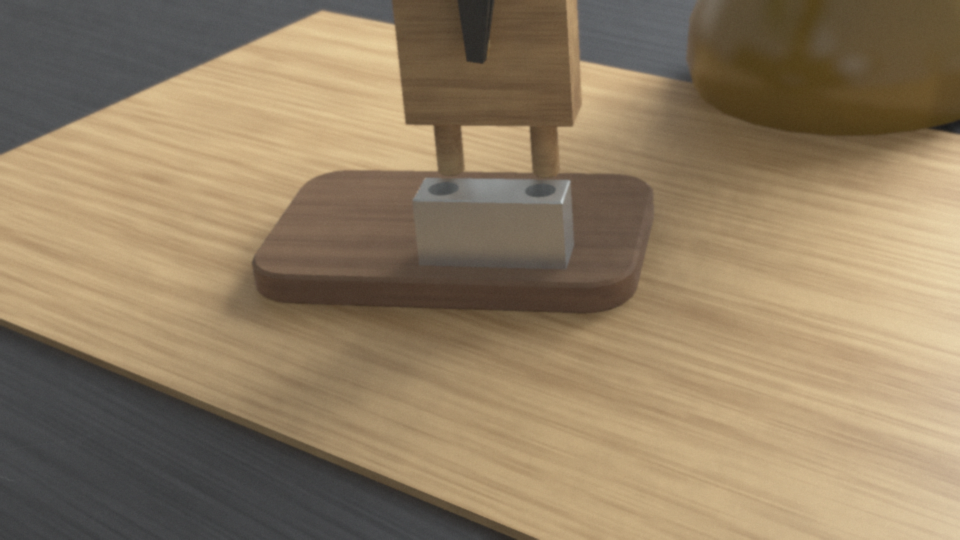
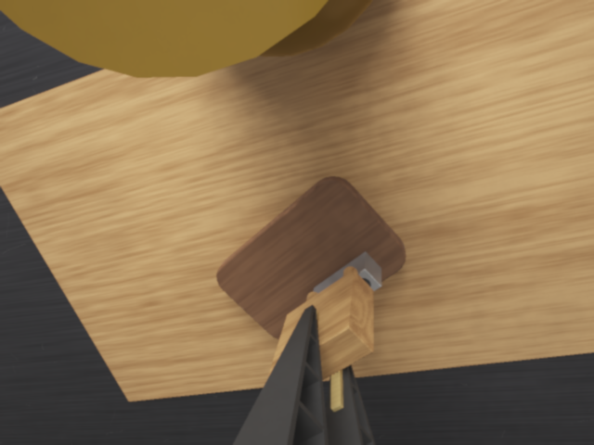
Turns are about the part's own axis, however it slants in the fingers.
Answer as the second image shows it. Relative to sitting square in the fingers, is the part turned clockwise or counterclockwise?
counterclockwise
